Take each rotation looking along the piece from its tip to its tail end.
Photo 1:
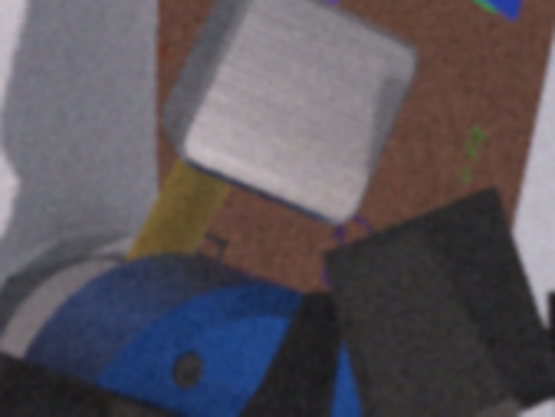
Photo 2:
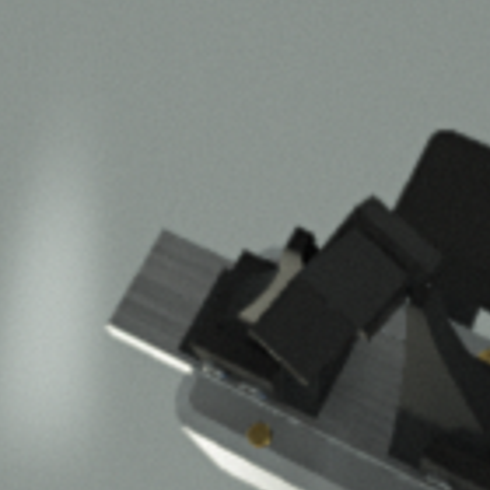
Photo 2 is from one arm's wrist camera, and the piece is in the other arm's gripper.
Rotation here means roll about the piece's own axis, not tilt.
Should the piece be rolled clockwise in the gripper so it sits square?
no

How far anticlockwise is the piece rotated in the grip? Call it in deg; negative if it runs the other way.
-20
